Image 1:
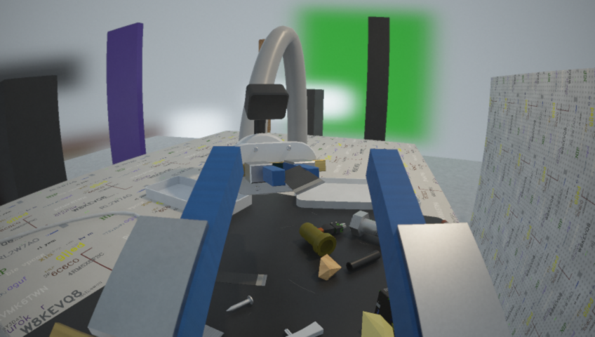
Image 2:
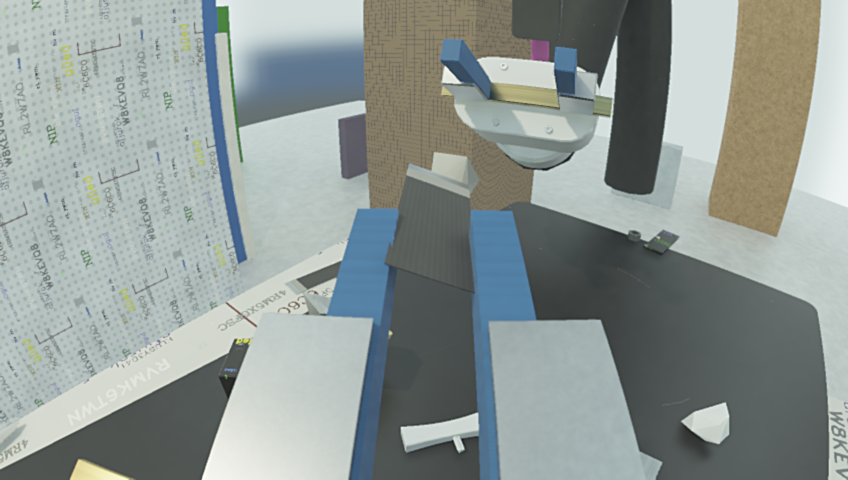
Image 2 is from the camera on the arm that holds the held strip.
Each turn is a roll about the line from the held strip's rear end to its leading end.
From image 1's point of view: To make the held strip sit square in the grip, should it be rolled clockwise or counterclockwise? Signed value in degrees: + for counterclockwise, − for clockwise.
-20
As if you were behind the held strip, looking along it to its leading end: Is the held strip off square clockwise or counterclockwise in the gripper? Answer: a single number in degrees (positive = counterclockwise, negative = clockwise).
-20
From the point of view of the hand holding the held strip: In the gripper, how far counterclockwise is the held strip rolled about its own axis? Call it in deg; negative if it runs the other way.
-20
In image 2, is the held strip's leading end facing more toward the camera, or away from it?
away
